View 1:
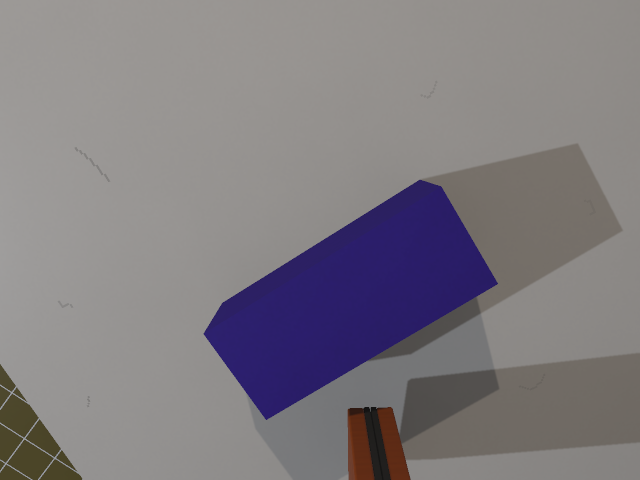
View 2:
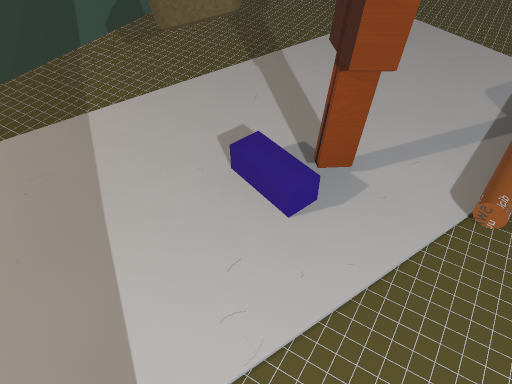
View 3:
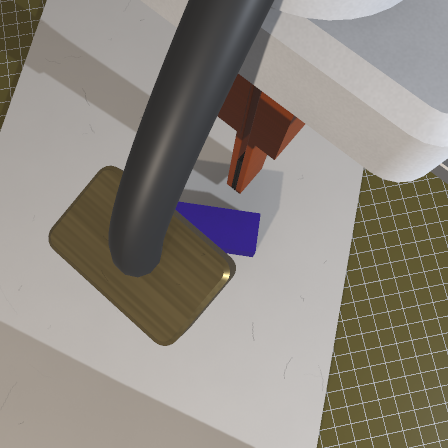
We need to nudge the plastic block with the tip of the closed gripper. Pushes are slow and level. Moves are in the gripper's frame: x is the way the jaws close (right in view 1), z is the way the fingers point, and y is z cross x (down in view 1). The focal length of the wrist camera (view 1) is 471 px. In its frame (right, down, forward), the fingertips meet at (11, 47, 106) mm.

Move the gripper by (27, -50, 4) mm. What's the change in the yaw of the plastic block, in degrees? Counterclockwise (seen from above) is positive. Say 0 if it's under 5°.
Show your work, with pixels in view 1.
The push goes from (369, 446) to (499, 222).
In view 1, it goes mostly up.
The center of mass is at (346, 294).
The push's line passes right of the center of mass.
Pushing up, right of the center of mass, turns it counterclockwise.
Answer: 18

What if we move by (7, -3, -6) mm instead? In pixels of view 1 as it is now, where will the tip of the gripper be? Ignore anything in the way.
(404, 454)
